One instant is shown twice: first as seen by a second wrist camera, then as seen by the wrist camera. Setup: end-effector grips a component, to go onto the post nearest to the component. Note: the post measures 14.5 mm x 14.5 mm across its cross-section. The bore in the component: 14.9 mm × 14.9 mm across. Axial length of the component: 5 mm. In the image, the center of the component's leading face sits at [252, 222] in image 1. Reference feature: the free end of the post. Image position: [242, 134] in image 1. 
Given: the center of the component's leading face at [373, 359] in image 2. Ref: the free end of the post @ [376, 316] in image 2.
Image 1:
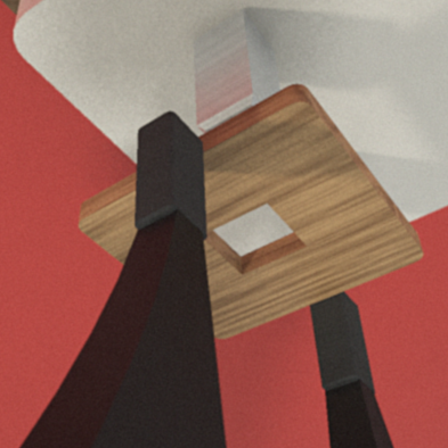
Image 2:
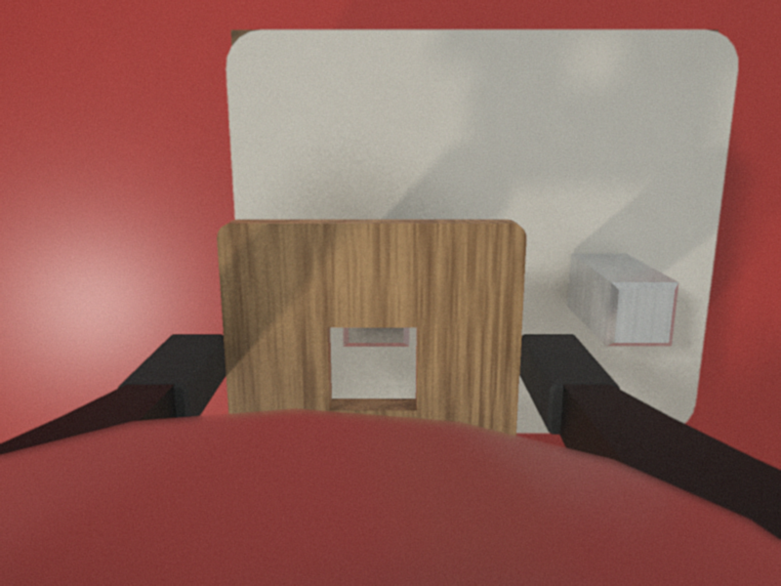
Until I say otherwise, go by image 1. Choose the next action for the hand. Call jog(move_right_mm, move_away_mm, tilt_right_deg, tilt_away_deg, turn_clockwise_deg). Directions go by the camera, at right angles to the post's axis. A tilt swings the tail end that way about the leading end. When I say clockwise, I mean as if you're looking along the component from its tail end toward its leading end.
jog(-0.1, 0.0, 0, 0, 0)
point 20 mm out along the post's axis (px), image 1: [249, 199]
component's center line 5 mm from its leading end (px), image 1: [254, 241]
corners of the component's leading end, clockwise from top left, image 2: [223, 218], [521, 218], [507, 485], [240, 485]
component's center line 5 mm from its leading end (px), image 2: [372, 369]
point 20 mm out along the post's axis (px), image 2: [373, 347]
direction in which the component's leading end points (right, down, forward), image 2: [0.00, -0.25, 0.97]
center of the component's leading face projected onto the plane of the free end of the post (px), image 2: [376, 316]
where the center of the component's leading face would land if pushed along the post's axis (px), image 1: [243, 134]
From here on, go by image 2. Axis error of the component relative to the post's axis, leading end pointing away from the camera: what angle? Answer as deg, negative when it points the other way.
0
